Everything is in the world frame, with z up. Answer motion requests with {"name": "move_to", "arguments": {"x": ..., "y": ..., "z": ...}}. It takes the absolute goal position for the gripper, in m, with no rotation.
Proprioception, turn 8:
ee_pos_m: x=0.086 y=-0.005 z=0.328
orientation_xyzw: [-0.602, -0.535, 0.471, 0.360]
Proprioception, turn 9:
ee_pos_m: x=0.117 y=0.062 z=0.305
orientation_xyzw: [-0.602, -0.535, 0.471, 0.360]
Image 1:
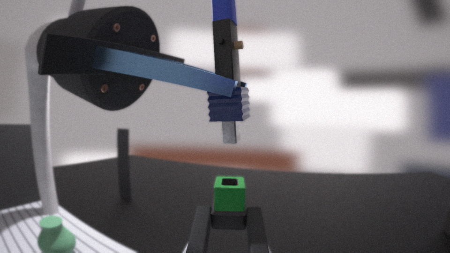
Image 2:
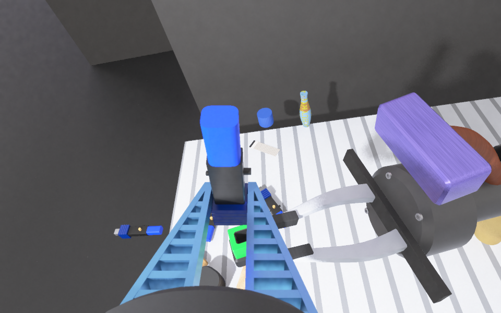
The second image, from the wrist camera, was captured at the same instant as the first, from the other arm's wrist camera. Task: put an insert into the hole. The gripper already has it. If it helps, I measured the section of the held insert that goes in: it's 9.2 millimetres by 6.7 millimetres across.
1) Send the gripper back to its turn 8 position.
{"name": "move_to", "arguments": {"x": 0.086, "y": -0.005, "z": 0.328}}
